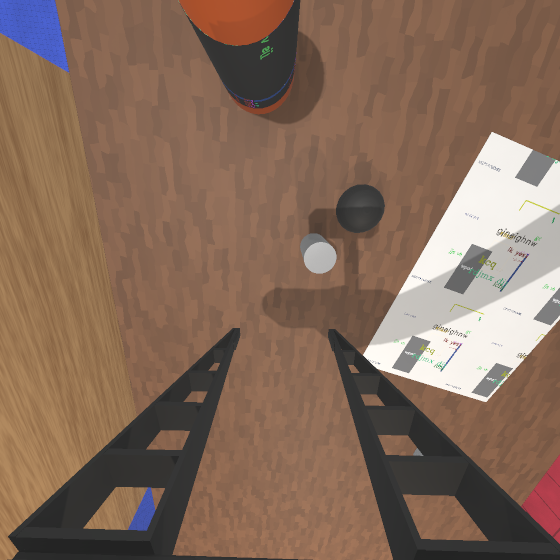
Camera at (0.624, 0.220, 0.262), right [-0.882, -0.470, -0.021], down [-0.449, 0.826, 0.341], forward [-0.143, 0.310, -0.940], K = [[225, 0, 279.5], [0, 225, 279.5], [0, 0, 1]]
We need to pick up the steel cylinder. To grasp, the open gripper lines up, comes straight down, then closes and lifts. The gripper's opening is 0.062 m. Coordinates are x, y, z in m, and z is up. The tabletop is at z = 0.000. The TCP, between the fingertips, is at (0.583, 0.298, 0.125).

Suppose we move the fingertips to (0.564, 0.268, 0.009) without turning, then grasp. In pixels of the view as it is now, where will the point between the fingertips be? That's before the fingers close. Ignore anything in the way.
(311, 263)

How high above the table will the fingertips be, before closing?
0.009 m

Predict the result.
A finger catches its edge, and pushes it aside.
